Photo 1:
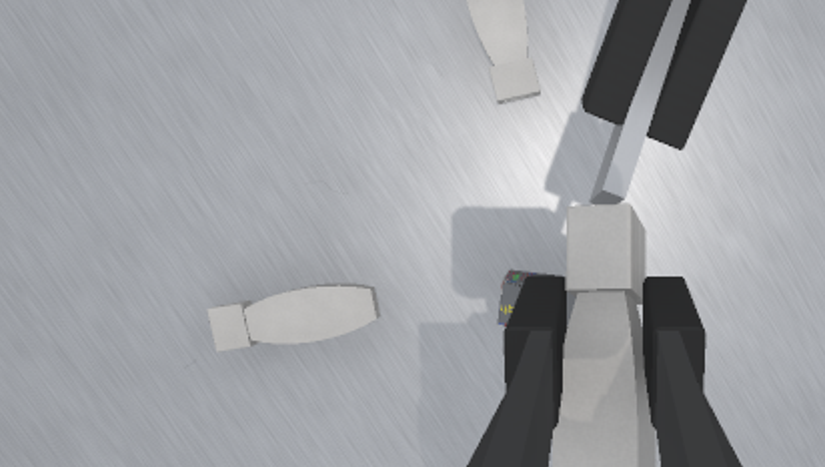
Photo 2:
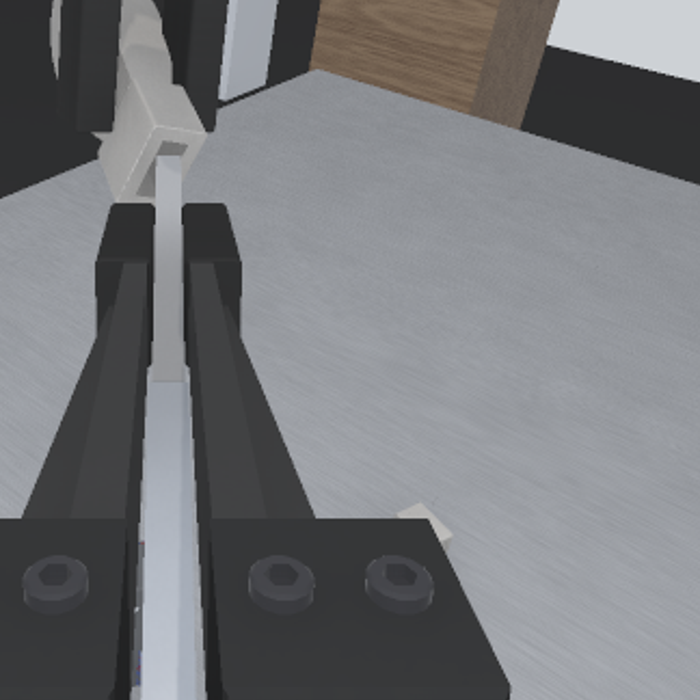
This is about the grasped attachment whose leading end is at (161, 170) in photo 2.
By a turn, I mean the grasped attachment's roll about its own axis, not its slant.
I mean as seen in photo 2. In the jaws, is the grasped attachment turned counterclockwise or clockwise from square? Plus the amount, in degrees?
Clockwise, 10.7 degrees
